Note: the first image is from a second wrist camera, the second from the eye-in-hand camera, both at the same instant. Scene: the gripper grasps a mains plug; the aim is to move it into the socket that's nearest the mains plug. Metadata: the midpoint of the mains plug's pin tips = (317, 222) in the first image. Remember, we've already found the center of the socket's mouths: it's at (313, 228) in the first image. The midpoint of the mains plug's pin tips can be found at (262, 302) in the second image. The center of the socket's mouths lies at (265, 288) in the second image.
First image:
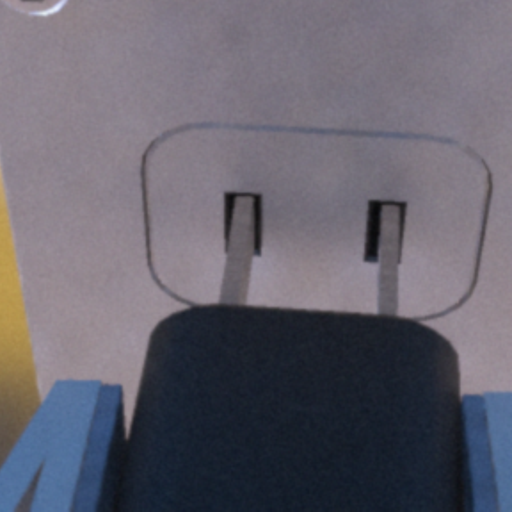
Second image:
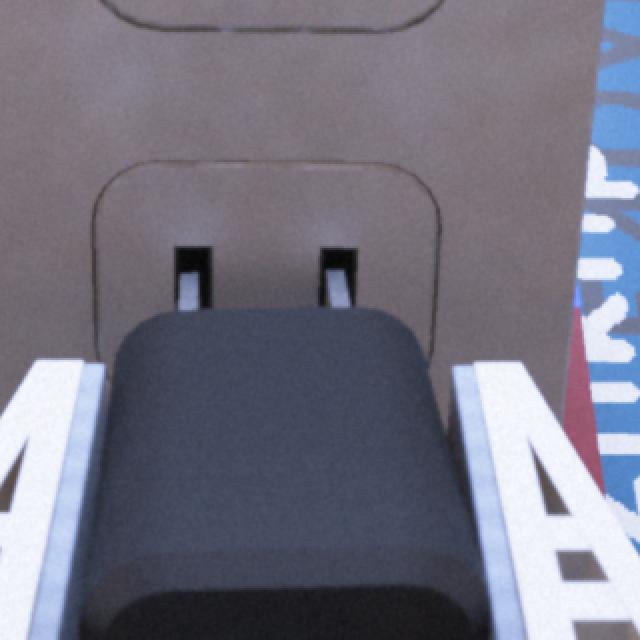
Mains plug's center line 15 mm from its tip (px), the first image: (304, 366)
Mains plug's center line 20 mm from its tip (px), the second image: (271, 436)
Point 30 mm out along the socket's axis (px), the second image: (270, 506)
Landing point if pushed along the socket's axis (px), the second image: (262, 300)
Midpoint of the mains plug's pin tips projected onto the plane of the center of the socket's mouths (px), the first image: (317, 219)
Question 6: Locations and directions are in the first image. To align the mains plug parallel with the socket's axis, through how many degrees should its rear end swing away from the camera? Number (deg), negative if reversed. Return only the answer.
-0.1
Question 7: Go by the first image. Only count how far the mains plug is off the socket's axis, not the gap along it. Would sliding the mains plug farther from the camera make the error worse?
No
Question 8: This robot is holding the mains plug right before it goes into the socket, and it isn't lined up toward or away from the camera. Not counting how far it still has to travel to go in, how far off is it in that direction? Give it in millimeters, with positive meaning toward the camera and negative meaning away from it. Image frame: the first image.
+1.2 mm
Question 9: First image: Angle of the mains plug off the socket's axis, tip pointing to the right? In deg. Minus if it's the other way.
1.3
